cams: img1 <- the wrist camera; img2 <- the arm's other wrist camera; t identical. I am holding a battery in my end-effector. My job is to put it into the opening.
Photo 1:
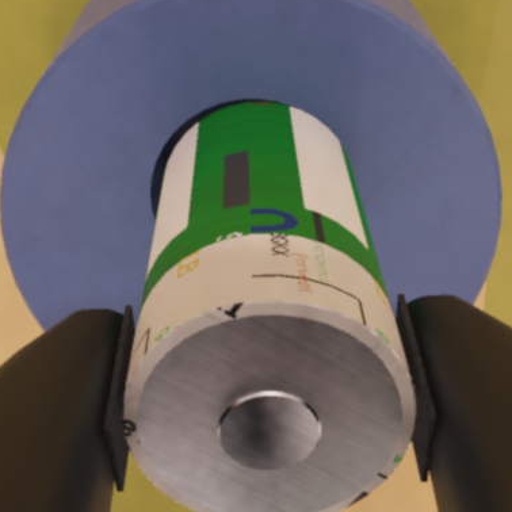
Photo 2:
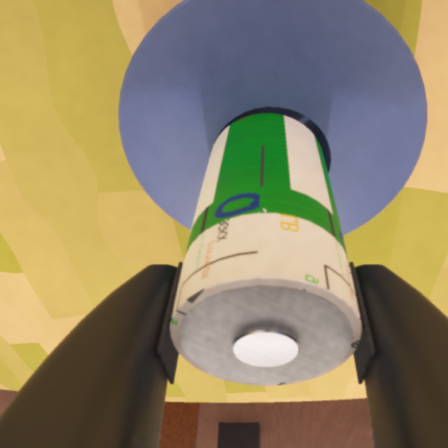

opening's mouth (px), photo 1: (251,198)
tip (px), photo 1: (258,195)
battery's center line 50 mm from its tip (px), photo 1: (266,368)
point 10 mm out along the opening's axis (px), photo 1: (251,224)
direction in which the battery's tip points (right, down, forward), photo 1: [0.01, -0.57, 0.82]
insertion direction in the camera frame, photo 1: [0.01, -0.58, 0.82]
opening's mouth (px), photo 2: (271,162)
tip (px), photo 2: (266,164)
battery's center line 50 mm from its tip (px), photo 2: (266,295)
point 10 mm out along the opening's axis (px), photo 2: (271,179)
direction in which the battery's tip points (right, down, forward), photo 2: [0.00, -0.77, 0.63]
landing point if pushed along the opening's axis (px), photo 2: (266,164)
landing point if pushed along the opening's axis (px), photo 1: (258,194)

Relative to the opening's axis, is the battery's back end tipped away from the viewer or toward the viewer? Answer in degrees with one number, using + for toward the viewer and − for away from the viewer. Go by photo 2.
-1

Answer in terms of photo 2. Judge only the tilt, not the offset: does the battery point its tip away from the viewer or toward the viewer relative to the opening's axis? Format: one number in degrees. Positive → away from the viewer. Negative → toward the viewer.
-1

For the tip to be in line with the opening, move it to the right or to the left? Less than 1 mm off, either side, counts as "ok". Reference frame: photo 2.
right

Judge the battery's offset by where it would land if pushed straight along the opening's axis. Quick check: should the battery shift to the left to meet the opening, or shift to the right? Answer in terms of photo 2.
It should shift to the right.

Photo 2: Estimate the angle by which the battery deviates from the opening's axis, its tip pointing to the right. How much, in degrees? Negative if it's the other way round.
0

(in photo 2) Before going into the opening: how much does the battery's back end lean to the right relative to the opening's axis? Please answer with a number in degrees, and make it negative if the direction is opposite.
0
